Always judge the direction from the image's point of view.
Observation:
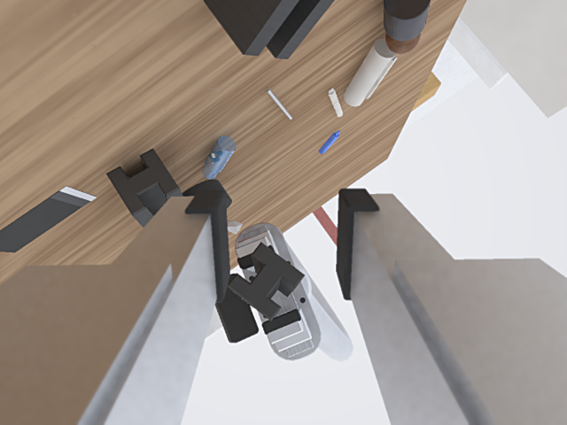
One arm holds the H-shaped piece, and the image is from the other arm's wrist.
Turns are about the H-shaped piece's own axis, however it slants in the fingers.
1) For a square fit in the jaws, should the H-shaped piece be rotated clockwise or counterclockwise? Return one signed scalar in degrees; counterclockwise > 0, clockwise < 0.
-31.0
